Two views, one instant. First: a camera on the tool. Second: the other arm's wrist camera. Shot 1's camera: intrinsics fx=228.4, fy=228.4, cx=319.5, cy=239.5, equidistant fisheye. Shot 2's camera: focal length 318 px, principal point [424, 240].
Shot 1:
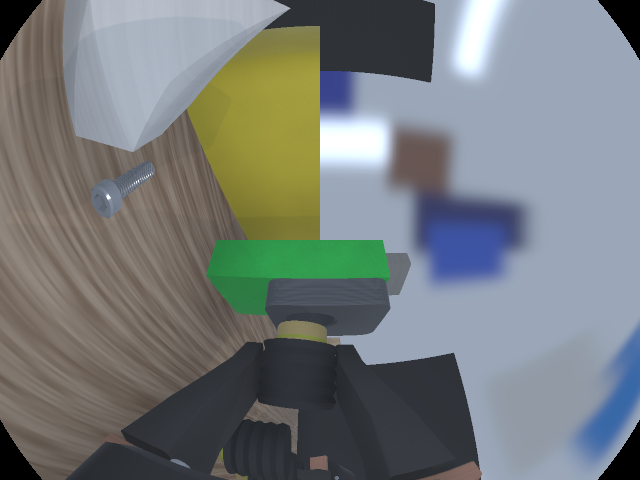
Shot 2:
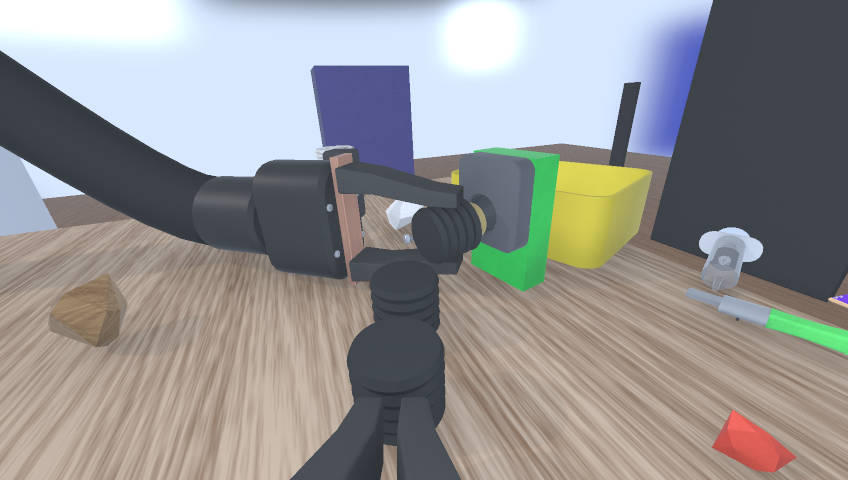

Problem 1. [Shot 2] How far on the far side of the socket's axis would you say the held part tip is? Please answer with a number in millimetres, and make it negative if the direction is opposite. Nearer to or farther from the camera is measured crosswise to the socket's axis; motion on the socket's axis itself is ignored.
3.7

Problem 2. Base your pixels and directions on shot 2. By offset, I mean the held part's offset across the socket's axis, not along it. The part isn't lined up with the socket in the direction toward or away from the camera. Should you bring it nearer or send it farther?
Nearer

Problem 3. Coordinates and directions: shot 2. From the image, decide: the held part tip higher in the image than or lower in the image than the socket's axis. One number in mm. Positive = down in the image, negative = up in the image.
2.2

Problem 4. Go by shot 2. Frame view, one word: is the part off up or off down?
down

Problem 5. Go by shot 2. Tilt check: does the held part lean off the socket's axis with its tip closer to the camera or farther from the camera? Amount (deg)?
2 degrees closer

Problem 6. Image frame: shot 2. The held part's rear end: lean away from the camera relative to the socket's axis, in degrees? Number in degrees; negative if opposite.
2
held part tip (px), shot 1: [302, 328]
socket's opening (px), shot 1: [309, 321]
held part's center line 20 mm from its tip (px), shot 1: [299, 365]
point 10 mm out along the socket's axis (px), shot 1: [309, 339]
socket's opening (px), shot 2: [481, 214]
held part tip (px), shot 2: [474, 219]
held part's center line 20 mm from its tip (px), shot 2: [451, 228]
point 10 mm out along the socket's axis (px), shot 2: [470, 217]
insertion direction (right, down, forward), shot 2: [0.82, -0.25, 0.50]
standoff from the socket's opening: 4.3 mm
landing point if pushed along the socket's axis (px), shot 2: [478, 218]
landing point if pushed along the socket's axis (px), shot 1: [302, 320]
